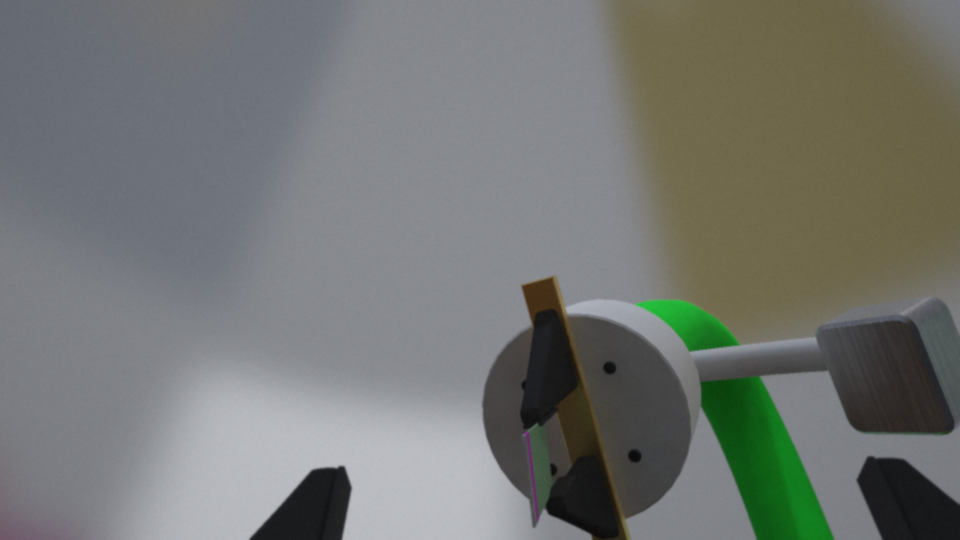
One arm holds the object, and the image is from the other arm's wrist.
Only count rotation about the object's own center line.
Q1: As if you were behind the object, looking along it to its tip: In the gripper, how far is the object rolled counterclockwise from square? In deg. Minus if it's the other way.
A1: +8
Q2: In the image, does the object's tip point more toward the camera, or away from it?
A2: toward
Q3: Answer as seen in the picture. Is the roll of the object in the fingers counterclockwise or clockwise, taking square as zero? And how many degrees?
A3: 8° clockwise
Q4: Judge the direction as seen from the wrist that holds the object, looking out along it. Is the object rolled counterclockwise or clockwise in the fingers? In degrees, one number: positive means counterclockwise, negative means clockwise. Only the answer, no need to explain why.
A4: +8
